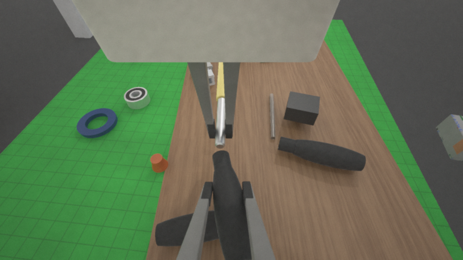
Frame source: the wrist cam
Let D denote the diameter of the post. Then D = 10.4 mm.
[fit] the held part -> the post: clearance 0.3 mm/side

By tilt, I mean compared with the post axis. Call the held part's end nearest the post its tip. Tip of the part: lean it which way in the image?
Right

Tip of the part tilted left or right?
Left

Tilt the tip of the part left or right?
Right

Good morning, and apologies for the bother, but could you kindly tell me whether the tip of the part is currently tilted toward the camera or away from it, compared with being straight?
Away

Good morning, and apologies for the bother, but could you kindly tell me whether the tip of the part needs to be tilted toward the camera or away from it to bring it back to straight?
Toward

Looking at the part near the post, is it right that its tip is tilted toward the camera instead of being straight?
No
